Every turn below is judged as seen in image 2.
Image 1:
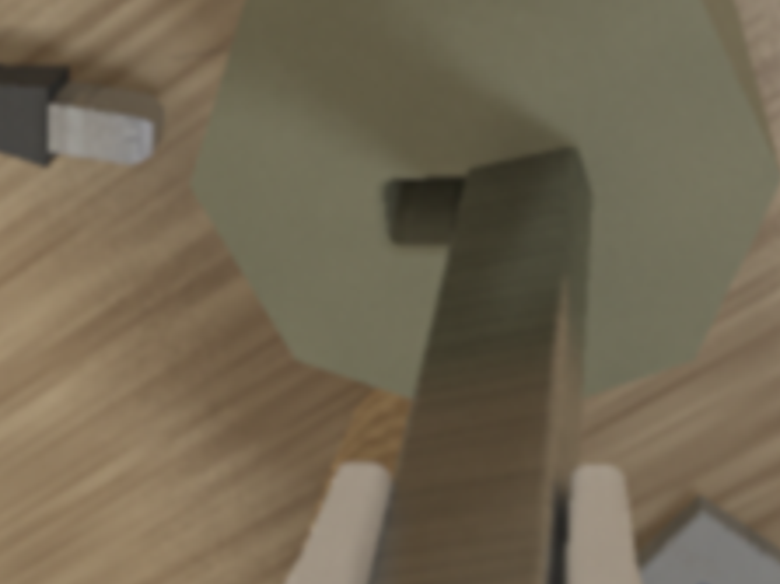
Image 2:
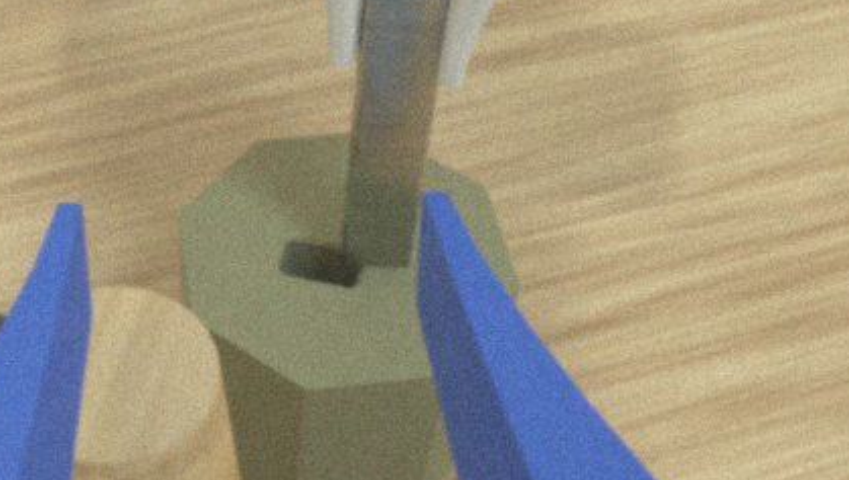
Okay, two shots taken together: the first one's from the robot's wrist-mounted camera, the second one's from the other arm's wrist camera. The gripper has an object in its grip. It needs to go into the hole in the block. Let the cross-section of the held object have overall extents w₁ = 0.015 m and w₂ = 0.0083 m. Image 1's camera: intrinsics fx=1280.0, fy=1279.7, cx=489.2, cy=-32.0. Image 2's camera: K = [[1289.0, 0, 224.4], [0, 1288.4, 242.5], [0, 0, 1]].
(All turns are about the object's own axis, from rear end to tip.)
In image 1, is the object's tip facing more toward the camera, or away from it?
Away

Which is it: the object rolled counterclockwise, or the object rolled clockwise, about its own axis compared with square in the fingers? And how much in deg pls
Counterclockwise, 13 degrees

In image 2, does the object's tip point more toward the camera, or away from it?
Away
